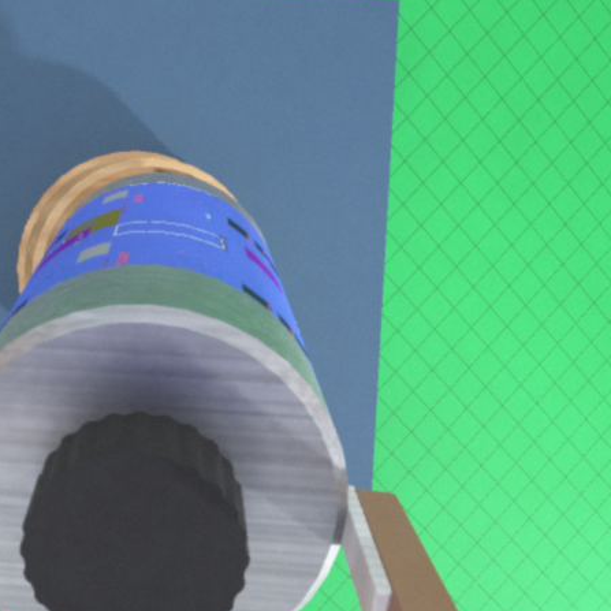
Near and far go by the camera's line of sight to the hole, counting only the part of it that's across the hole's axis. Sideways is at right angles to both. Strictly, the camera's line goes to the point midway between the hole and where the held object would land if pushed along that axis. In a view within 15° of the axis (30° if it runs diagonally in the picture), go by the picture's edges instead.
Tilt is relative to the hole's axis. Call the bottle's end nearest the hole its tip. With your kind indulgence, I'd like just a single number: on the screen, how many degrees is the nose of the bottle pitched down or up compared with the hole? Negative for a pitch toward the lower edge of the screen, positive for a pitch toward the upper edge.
+16°
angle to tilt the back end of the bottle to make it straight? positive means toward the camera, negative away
-11°
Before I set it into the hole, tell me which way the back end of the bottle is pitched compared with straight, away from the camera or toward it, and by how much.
Toward the camera by 11°
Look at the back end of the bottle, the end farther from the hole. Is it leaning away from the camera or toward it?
Toward it
